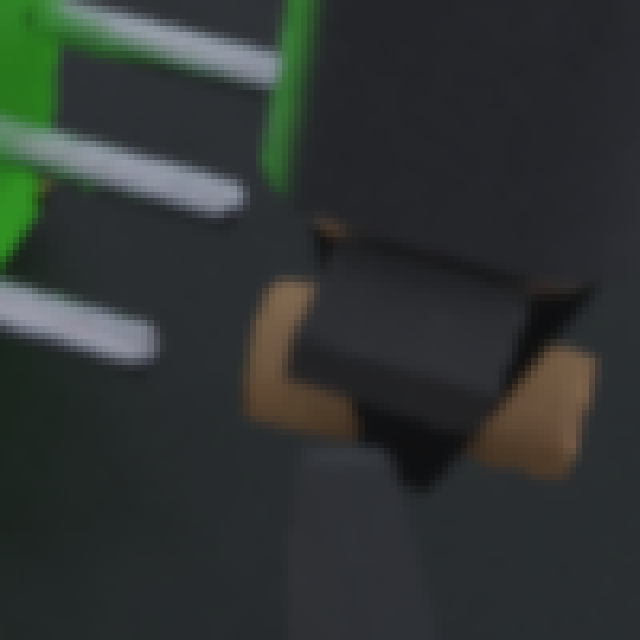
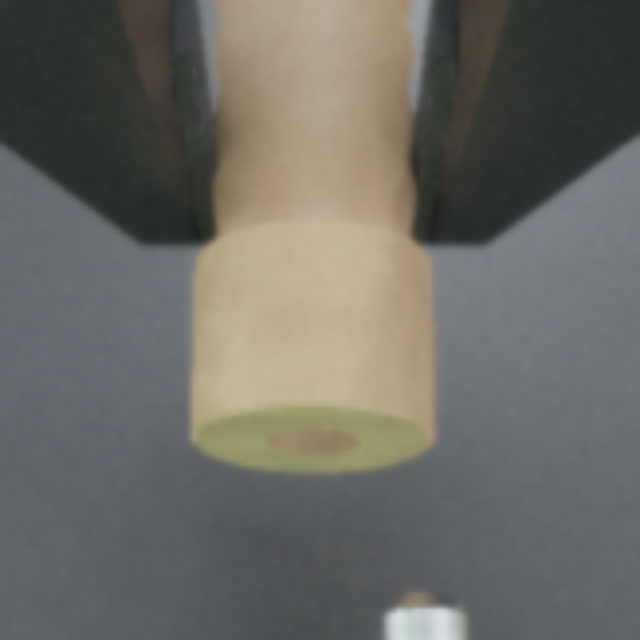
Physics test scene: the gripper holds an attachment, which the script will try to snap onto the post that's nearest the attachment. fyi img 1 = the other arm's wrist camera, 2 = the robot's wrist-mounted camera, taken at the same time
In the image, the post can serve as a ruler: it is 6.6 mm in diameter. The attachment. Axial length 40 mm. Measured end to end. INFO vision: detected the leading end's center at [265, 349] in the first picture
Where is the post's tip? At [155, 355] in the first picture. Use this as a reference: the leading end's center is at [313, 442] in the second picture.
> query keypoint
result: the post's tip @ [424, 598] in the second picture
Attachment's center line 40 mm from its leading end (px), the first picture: [578, 419]
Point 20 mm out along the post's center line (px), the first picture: [306, 401]
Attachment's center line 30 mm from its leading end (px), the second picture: [314, 74]
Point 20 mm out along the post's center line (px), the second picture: [418, 343]
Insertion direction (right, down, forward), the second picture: [0.00, 0.97, -0.25]
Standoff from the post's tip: 12.2 mm
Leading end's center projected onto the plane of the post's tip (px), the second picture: [313, 600]
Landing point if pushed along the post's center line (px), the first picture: [176, 322]
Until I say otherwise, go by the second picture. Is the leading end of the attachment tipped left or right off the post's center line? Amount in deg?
0°
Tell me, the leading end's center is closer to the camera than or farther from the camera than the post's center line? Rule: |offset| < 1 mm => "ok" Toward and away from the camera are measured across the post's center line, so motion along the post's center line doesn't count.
ok
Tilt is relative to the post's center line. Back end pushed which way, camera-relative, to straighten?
Away from the camera.
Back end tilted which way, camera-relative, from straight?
Toward the camera.
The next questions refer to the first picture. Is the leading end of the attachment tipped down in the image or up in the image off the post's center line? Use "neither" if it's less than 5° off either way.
neither
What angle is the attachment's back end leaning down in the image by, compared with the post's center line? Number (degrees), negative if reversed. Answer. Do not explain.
-4
